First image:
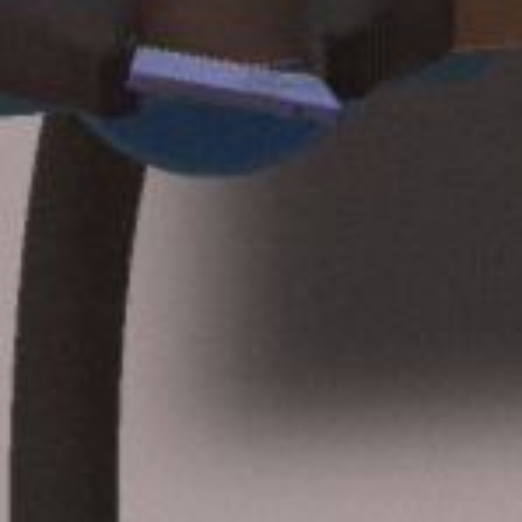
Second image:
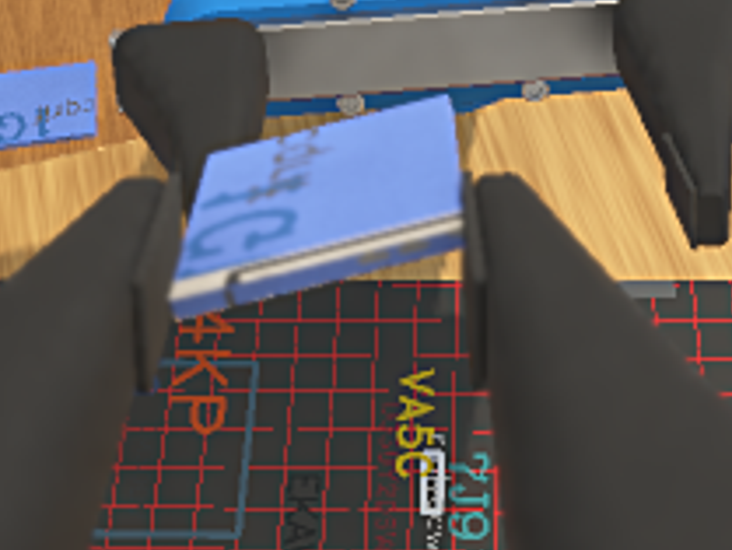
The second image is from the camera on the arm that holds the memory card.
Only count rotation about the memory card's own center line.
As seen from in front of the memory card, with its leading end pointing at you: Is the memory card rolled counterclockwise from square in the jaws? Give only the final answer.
no
